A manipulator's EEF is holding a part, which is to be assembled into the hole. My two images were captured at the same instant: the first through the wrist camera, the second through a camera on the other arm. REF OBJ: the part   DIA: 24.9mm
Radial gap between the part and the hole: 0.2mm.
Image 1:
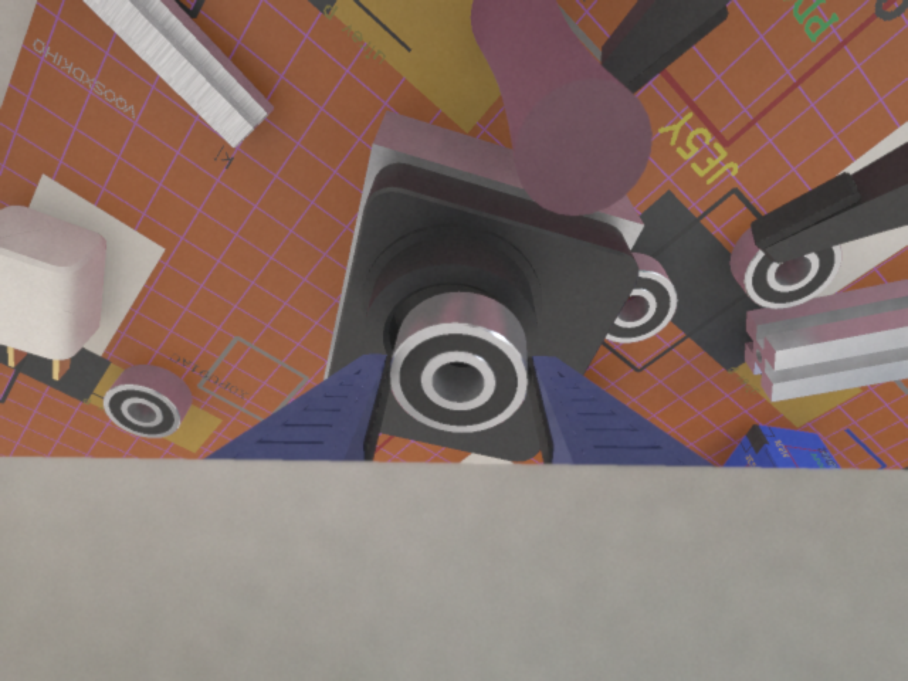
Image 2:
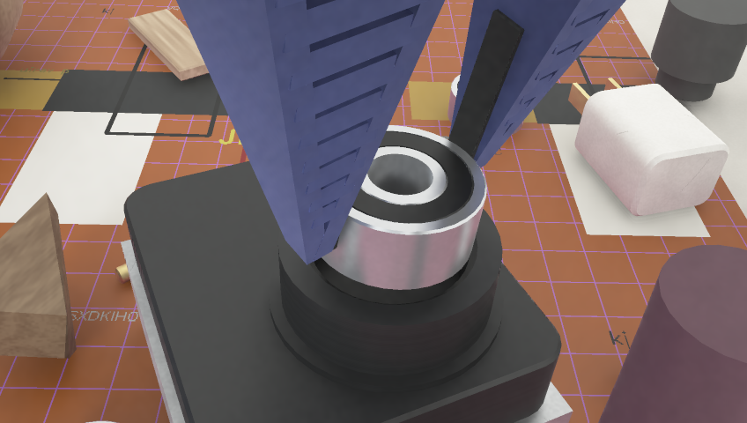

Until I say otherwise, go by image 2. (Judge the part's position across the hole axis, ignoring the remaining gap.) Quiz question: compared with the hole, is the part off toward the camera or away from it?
Toward it
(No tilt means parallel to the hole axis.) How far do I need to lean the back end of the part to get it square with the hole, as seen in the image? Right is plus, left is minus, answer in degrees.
-4°
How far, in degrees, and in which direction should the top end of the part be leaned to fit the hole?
4° to the left
